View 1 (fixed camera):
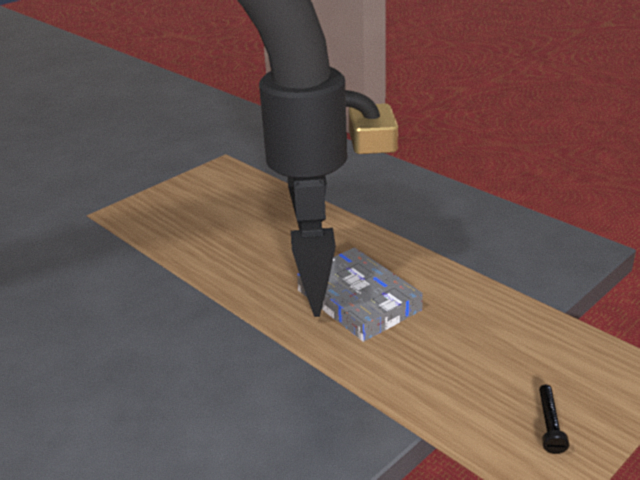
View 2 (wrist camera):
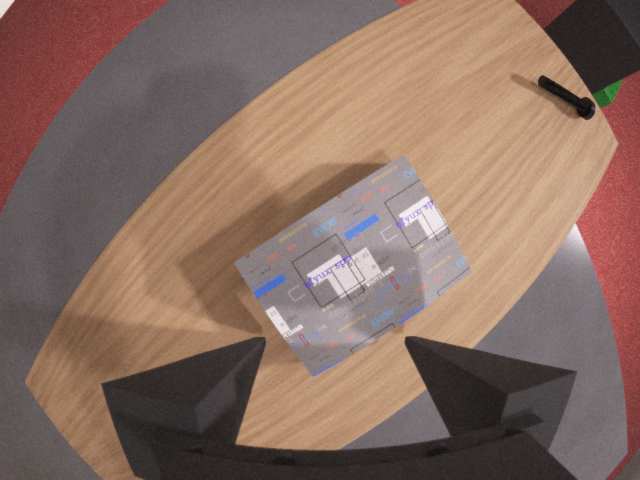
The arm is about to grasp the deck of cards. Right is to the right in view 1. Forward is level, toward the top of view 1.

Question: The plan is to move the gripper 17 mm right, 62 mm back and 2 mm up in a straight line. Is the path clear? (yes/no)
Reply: no
